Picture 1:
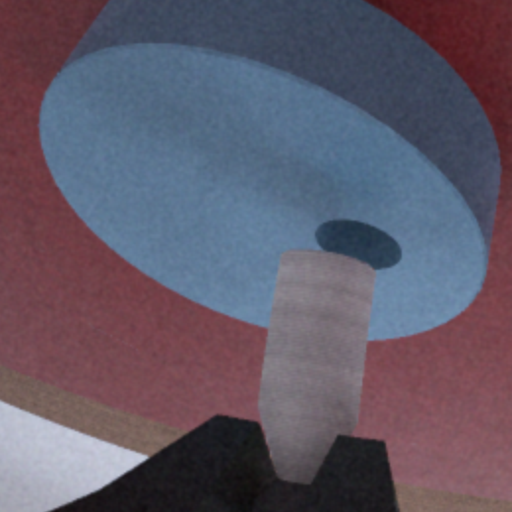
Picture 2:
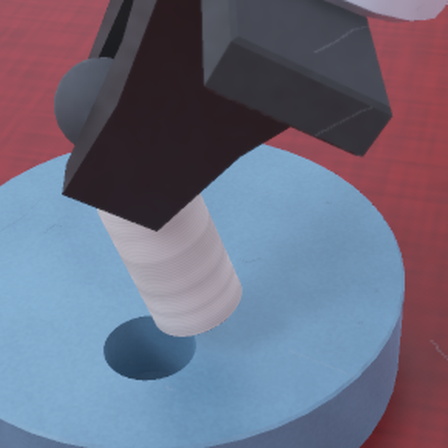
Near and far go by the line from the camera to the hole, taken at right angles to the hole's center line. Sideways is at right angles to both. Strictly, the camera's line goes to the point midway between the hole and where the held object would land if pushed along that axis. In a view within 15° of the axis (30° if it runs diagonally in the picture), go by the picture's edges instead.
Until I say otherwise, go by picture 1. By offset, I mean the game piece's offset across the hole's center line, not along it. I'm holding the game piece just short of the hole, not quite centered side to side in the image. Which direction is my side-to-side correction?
Rightward.
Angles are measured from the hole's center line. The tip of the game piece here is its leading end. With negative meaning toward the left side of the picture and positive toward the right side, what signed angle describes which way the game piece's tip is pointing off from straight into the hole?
-6°
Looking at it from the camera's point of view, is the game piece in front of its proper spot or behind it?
front
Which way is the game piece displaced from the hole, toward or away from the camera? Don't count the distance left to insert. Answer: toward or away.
toward
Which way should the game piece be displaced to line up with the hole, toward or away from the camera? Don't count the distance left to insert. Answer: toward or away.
away
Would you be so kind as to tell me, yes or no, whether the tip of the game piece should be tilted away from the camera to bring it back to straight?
Yes
